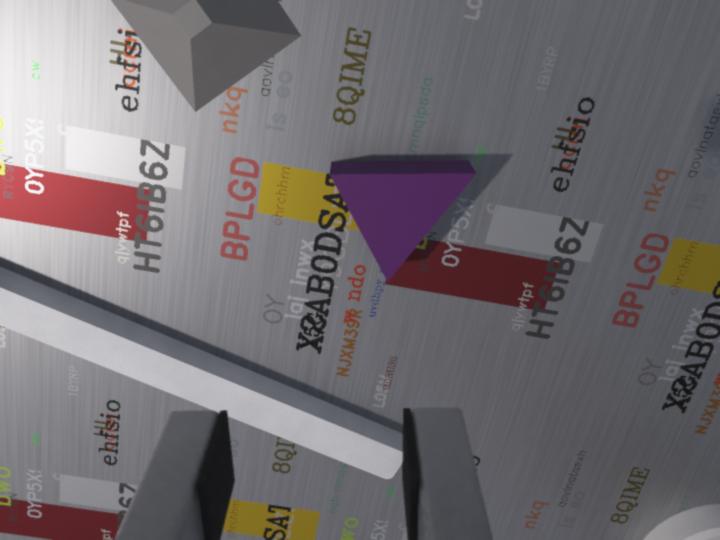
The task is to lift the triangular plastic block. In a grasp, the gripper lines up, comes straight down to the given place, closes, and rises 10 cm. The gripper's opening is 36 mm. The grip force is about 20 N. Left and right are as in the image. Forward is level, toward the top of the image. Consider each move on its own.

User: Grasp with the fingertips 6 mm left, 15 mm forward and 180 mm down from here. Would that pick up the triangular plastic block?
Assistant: No.

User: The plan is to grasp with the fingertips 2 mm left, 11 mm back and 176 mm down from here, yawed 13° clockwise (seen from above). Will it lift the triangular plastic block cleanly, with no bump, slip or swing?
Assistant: No

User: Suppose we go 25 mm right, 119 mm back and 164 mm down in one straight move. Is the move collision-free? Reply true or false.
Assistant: true

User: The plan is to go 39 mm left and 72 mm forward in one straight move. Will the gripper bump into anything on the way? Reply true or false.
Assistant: false

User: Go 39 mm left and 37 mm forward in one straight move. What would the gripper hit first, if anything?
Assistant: Nothing
